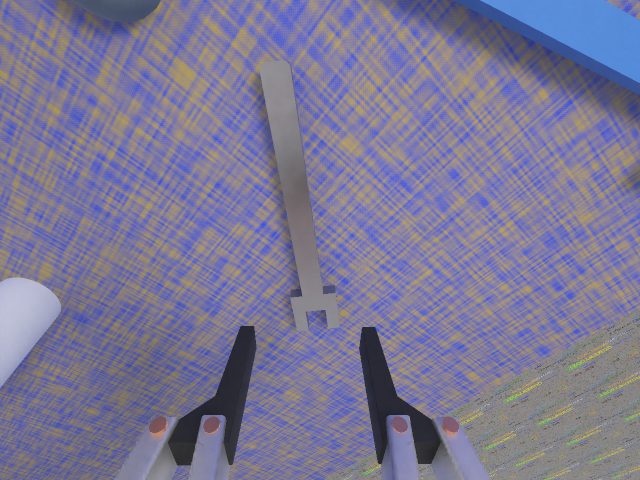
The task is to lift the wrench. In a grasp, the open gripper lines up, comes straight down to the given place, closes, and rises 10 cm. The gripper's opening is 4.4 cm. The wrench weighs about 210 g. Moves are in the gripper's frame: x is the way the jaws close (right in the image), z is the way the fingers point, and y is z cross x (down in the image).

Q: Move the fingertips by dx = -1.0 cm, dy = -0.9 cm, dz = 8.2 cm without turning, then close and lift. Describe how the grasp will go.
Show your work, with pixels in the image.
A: Open fingertips: (259, 225) and (328, 227)
Their height above the table: 0.6 cm
Way in: clear.
The fingers overlap it by 0.3 cm from their tips.
Width at the pads: 1.6 cm
Once gripped, the pads press on it about 5° from head-on.
Weight: about 210 g
Center of mass: (303, 235), 0.7 cm horizontally from the middle of where it's gripped
The pads can hold that.
Answer: It's held firmly, and lifts cleanly.
